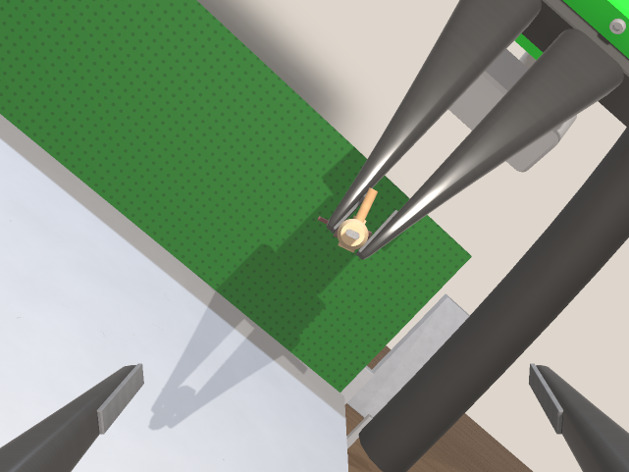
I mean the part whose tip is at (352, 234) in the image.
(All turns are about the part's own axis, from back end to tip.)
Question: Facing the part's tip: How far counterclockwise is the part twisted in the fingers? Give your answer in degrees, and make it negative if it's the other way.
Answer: 17

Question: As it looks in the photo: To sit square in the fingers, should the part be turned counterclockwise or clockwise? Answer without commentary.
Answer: clockwise

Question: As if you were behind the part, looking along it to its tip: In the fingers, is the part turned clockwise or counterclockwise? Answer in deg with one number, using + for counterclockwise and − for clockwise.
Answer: -17
